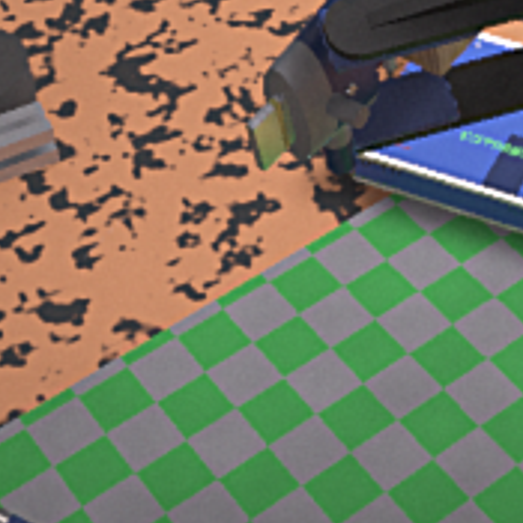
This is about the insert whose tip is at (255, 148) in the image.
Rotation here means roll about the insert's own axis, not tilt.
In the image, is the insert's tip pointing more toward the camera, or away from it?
toward
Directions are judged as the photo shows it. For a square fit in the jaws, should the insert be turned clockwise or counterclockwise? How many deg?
18.4° clockwise
